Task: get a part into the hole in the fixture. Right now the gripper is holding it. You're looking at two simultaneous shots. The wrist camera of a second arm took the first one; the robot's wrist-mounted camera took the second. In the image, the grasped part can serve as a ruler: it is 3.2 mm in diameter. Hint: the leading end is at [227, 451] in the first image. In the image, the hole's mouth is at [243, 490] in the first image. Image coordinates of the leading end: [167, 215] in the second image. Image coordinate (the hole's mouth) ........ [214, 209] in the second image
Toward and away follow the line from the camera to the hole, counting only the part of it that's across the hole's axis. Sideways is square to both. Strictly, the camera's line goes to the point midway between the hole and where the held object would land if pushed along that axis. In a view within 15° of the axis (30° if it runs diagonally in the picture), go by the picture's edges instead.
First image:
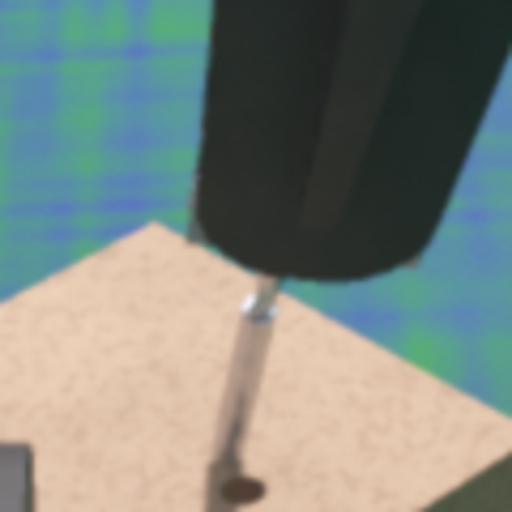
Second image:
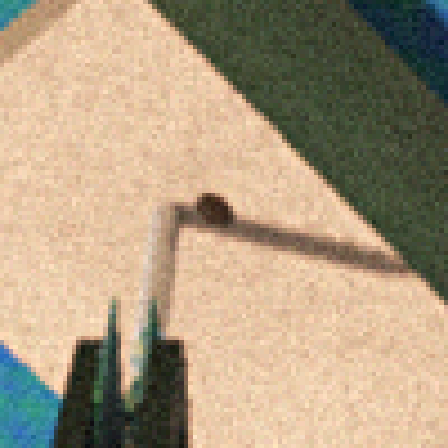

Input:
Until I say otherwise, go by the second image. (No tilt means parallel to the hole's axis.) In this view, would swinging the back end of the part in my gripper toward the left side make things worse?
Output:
No
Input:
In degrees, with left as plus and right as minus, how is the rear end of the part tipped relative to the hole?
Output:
-13°
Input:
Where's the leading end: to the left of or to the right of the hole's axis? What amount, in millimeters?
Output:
3.7 mm left
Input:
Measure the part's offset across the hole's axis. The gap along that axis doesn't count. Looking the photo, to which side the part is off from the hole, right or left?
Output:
Left
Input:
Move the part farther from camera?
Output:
No
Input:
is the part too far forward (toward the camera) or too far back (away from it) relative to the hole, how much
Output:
too far back, 4.0 mm
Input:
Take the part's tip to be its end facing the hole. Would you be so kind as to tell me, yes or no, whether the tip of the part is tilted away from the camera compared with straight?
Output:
Yes
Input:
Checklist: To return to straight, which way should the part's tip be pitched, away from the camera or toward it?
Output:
The tip should be pitched 19° toward the camera.
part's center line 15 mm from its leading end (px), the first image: [247, 363]
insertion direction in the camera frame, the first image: [0.05, 0.80, 0.60]
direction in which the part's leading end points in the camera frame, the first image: [-0.12, 0.53, 0.84]
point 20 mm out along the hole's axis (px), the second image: [132, 336]
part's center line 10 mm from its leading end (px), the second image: [160, 265]
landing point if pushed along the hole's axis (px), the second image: [170, 211]
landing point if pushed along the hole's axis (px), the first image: [227, 456]
